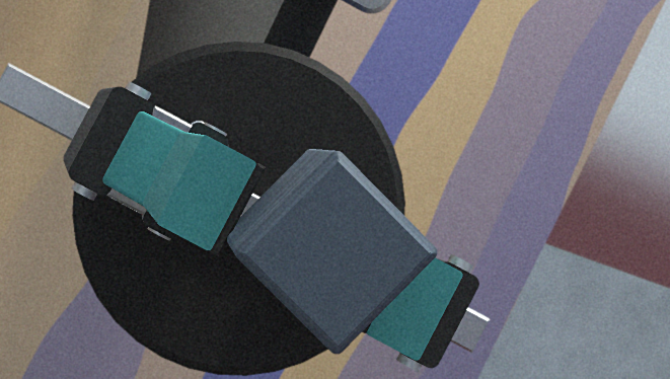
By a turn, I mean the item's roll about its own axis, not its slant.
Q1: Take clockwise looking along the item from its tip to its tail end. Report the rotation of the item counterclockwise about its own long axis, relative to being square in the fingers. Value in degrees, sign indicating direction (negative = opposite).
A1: -17
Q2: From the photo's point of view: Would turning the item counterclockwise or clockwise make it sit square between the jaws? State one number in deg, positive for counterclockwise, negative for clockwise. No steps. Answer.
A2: 17
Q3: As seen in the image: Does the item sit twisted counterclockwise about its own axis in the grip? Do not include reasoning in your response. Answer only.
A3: no
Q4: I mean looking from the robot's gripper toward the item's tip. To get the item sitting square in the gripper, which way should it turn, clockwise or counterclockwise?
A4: clockwise
